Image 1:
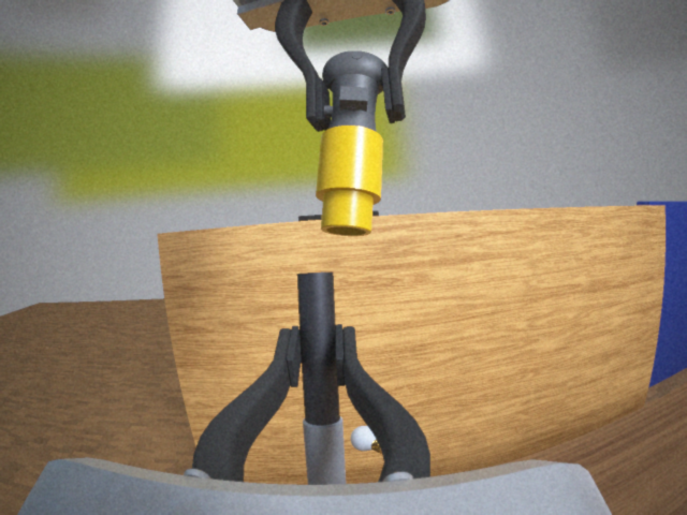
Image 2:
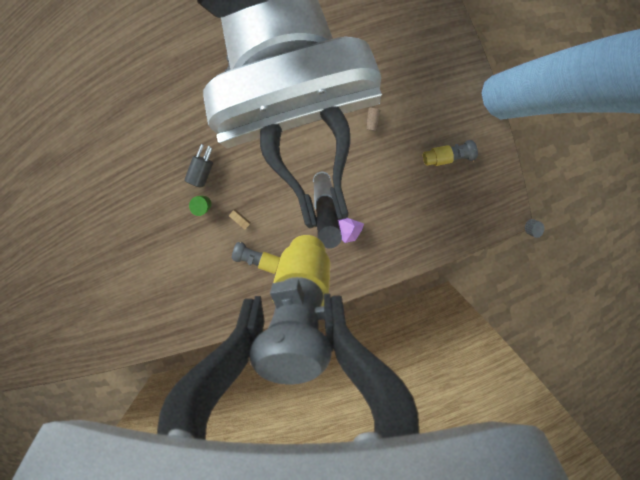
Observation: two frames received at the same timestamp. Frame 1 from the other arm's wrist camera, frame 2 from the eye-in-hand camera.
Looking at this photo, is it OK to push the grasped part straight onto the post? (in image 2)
Not yet. Swing the grasped part's rear end 5.2° right and 5.2° towards the camera, pivoting on its leading end. Move the grasped part 11.5 mm right. Then push it straight on.
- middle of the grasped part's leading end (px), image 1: (345, 231)
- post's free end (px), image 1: (315, 272)
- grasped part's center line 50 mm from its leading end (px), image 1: (354, 104)
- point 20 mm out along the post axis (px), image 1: (313, 215)
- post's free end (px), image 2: (329, 237)
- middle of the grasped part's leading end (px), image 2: (307, 250)
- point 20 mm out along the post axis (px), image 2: (332, 255)
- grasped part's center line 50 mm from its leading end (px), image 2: (295, 323)
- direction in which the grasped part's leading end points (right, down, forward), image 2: [0.06, -0.48, 0.88]
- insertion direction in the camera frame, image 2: [-0.03, -0.39, 0.92]
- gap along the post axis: 13.6 mm
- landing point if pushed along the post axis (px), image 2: (307, 238)
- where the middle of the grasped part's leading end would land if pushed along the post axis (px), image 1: (347, 271)
